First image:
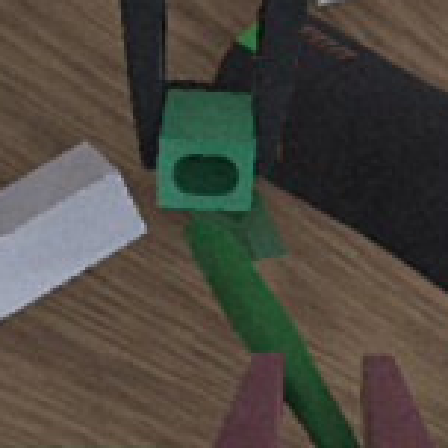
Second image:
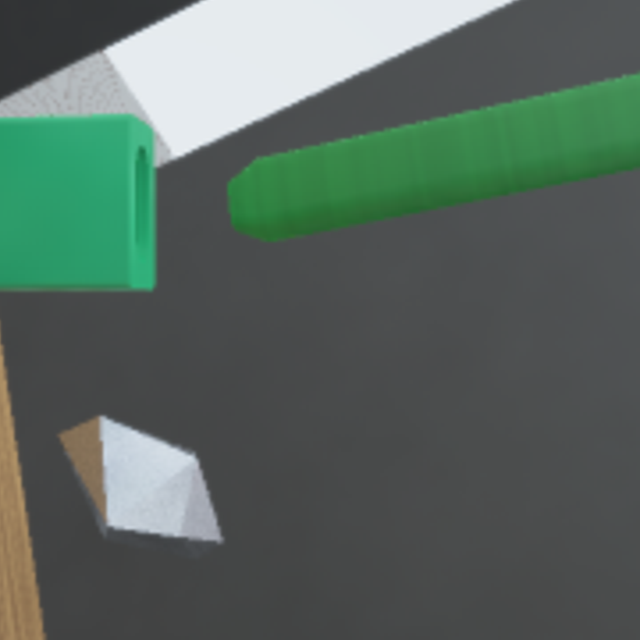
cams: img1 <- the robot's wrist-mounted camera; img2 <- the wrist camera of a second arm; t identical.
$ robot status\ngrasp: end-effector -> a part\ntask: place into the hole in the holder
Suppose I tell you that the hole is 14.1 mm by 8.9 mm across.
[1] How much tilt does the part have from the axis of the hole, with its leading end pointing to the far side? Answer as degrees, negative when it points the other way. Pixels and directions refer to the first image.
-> 8

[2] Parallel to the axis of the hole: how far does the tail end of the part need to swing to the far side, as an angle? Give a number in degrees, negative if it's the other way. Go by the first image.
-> 8

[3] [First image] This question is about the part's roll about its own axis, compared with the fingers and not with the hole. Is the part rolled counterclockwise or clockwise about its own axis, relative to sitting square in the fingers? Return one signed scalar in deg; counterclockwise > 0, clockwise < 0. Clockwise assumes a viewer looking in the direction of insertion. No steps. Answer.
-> -19
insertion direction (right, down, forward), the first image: [-0.02, -0.51, 0.86]
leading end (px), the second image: [233, 206]
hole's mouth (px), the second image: [142, 204]
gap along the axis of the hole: 10 mm
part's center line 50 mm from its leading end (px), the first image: [253, 309]

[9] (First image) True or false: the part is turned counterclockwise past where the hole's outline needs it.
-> False

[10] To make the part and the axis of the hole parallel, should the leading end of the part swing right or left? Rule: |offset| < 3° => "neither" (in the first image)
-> right
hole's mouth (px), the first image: [205, 175]
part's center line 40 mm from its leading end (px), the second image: [566, 136]

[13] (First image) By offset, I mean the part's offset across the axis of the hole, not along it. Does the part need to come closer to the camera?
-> Yes.
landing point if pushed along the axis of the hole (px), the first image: [204, 213]
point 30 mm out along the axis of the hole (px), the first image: [203, 231]
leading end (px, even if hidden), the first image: [203, 231]
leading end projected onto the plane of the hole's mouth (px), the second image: [155, 208]

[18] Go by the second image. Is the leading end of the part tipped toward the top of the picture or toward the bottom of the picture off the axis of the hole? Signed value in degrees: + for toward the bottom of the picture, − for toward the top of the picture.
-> 11
